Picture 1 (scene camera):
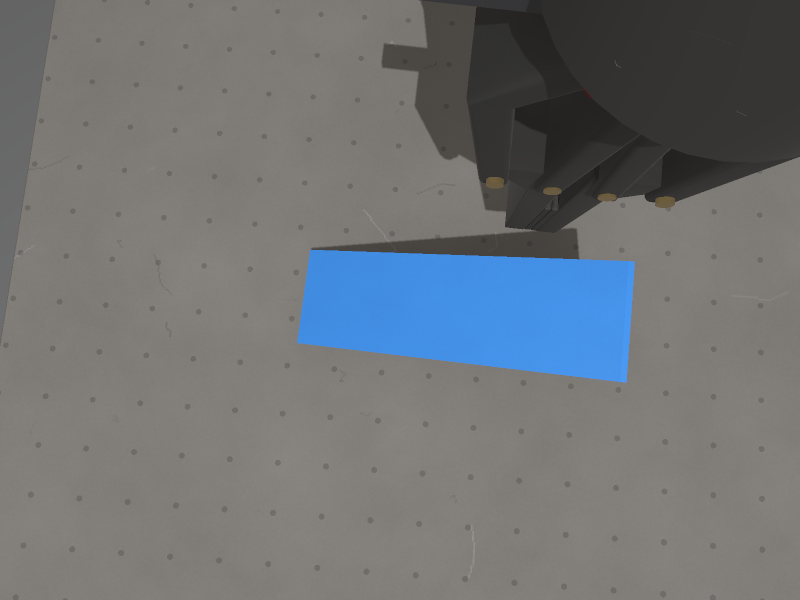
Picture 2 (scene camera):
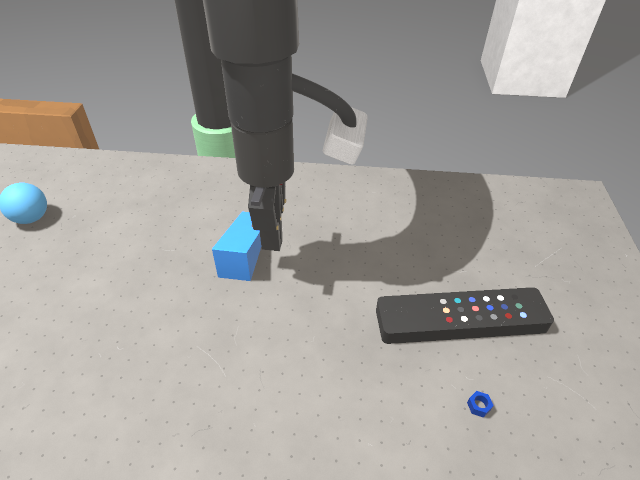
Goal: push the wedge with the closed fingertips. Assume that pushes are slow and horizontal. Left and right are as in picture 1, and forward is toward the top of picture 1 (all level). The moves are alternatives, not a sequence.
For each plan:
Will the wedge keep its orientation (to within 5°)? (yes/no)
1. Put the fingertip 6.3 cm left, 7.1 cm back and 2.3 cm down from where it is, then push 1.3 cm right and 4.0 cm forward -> no
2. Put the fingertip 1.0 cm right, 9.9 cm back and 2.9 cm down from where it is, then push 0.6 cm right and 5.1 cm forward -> no
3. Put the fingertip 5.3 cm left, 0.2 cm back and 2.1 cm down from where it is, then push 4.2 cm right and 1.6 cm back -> yes
